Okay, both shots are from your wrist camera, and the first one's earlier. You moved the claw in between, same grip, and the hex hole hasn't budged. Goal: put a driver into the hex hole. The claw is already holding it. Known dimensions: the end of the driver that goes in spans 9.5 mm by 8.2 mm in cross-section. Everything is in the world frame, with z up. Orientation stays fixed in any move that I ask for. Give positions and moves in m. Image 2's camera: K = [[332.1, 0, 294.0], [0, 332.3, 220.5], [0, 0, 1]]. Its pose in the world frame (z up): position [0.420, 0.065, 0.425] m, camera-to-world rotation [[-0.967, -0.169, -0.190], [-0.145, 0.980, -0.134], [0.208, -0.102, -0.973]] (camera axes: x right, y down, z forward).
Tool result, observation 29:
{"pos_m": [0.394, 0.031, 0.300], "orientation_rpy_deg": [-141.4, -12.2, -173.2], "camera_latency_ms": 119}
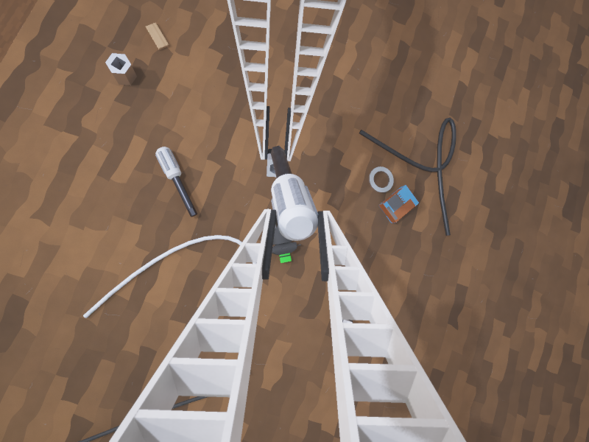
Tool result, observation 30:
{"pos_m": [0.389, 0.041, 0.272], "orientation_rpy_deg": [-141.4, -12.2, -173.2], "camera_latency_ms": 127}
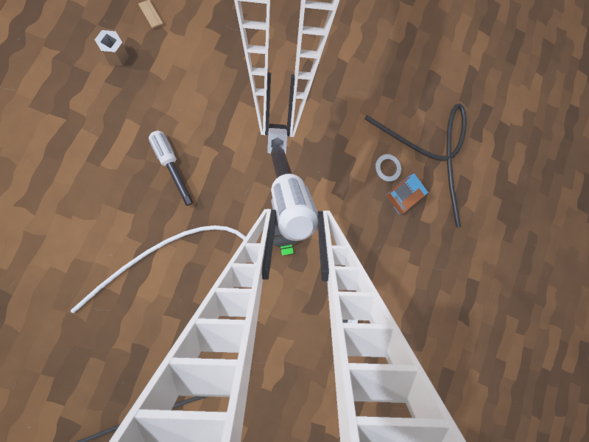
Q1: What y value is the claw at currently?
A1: 0.041 m
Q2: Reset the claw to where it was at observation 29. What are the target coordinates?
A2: [0.394, 0.031, 0.300]
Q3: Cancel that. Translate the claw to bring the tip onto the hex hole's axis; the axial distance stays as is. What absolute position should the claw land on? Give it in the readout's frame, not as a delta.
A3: [0.389, 0.040, 0.273]
